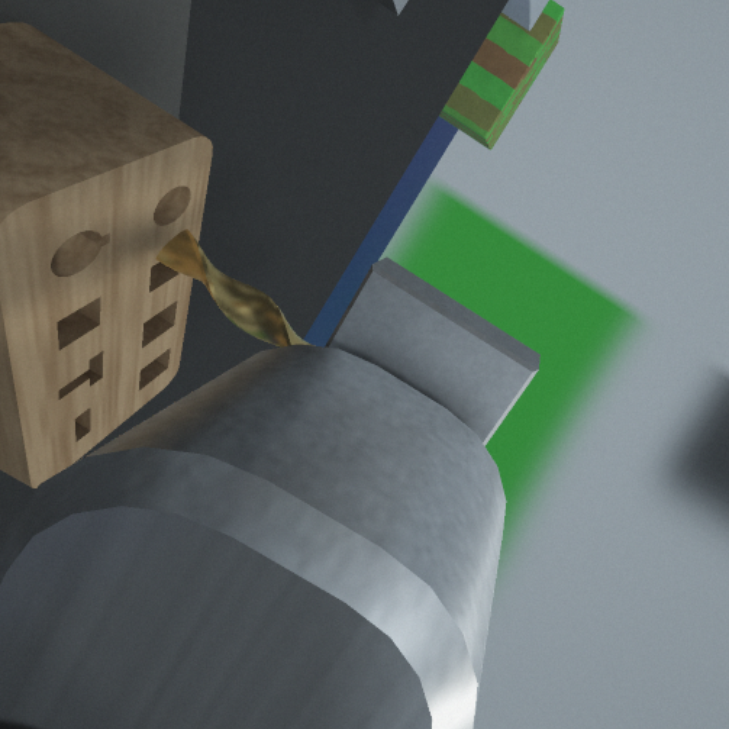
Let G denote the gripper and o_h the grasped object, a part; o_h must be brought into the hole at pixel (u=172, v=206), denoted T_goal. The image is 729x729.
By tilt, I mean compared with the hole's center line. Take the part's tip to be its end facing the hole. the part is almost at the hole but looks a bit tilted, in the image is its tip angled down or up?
its tip is angled up.
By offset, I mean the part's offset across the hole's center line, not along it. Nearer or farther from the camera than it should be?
farther
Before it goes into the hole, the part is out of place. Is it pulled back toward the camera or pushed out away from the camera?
Pushed out
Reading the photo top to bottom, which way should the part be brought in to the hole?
Toward the top
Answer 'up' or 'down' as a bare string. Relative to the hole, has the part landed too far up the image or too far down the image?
down
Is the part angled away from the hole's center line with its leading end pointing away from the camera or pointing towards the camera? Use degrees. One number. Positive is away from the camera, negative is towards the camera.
-3
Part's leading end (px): [172, 244]
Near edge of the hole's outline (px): [161, 198]
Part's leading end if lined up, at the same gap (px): [185, 213]
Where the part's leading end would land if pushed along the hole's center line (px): [159, 236]
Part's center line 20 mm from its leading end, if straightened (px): [244, 289]
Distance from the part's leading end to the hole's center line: 8.8 mm
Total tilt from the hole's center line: 9°
